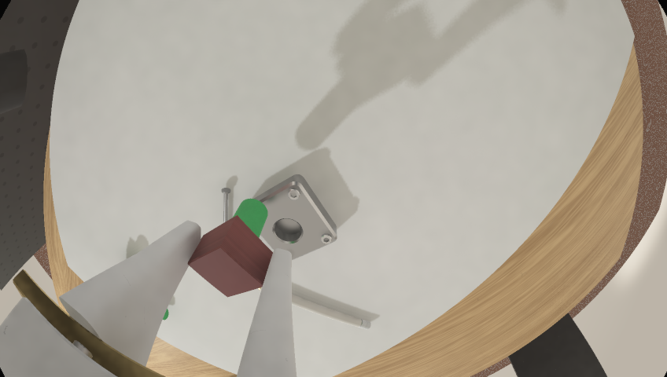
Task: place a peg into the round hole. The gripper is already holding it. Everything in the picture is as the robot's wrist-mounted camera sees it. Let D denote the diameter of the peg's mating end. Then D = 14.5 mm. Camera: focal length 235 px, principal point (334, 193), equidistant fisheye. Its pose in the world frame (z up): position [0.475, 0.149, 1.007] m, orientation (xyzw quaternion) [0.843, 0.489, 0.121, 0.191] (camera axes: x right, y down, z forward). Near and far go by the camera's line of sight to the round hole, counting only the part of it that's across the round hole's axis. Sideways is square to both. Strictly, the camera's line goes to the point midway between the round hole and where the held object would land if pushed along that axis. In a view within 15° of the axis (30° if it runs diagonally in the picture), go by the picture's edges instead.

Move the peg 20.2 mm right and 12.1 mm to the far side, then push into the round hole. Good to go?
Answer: Not yet. Swing the peg's rear end 5.9 degrees to the near side, pivoting on its tip. Then make that move, and slide it straight in.
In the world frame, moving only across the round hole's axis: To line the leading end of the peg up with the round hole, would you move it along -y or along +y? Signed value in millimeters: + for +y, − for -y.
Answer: 1.7
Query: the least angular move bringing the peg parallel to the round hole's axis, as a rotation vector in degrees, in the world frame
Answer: [-4, -4, 0]
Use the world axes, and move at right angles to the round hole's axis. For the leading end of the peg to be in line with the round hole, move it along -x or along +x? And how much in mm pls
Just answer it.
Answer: +x, 23.5 mm
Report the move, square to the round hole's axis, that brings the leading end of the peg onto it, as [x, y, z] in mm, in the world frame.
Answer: [23.5, 1.7, 0.0]
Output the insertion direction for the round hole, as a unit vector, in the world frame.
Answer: [0.00, 0.00, -1.00]
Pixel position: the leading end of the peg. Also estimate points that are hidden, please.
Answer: (253, 211)
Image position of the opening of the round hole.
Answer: (287, 231)
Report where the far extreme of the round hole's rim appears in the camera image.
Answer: (283, 241)
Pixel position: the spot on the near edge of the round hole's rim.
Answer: (292, 220)
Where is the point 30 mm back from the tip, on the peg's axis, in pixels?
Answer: (232, 256)
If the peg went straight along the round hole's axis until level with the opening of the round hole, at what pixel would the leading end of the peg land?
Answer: (259, 200)
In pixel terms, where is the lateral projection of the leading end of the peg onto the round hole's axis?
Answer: (284, 244)
